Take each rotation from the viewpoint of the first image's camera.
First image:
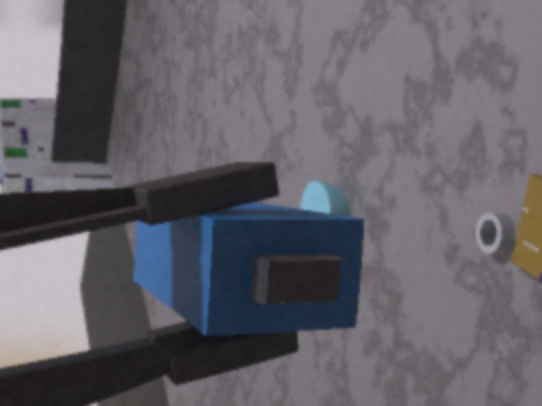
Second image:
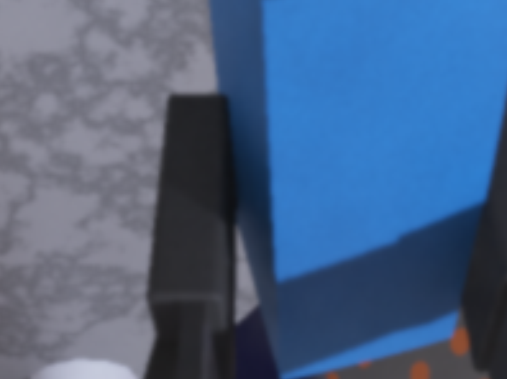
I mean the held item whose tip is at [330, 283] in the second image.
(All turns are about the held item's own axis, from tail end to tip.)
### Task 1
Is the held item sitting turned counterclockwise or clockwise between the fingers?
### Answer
Clockwise

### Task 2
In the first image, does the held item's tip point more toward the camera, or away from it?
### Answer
Toward

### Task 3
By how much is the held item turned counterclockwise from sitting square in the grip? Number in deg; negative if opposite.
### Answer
-12
